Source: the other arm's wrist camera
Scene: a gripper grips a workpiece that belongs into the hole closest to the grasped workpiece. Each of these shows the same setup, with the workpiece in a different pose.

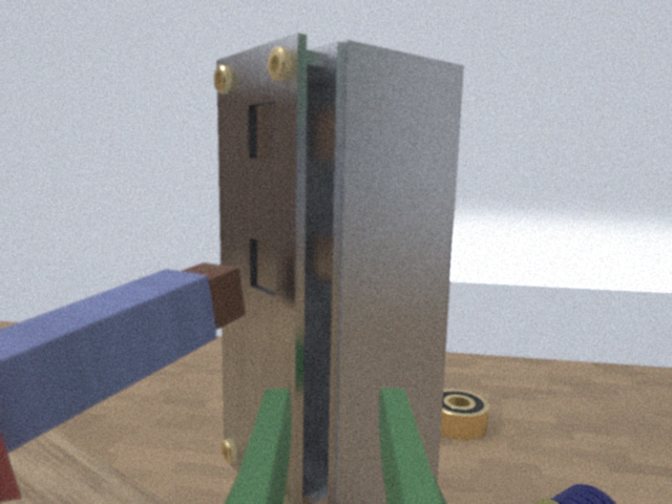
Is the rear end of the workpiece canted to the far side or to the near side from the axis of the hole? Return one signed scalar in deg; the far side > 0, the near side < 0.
-14.7
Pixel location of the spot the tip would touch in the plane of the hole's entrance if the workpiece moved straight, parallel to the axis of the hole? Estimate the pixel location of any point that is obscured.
[257, 282]
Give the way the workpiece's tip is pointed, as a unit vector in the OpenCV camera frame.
[0.56, -0.28, 0.78]

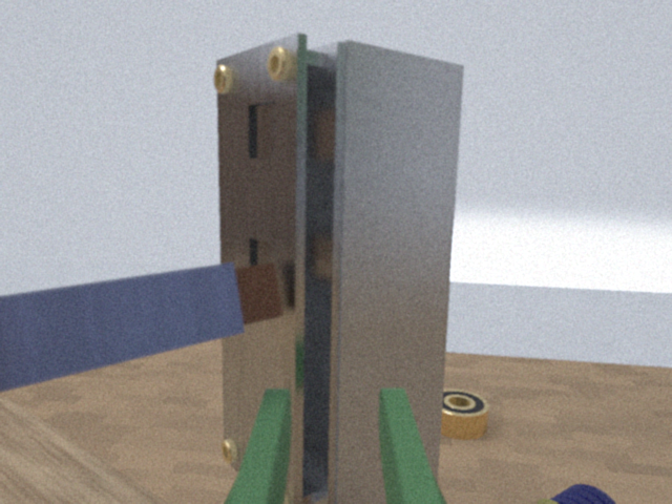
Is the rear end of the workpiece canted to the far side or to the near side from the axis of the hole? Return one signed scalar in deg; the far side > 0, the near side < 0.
-0.2
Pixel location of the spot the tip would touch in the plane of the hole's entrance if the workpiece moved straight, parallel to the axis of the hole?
[280, 288]
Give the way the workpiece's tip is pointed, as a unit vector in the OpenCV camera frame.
[0.78, -0.12, 0.62]
